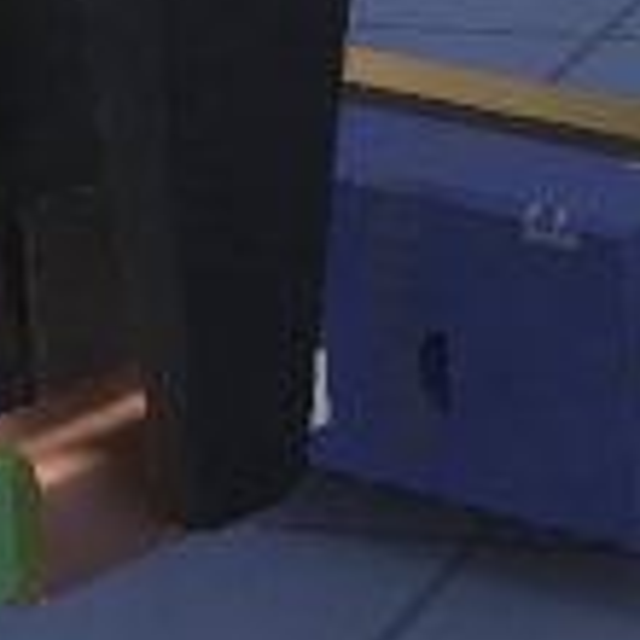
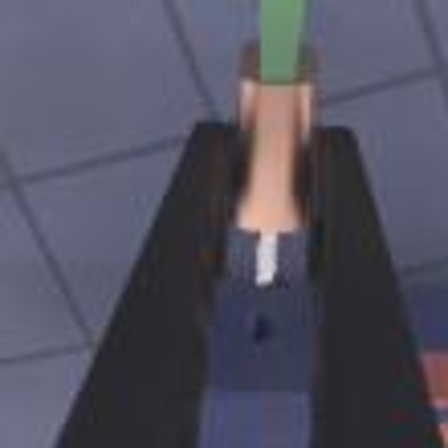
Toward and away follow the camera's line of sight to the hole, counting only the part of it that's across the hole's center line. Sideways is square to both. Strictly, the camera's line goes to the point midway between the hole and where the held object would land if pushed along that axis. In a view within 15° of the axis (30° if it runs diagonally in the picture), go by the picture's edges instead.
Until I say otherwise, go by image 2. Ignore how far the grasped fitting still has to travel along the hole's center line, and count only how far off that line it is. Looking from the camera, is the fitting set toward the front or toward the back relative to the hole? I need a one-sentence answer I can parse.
It is set toward the front.
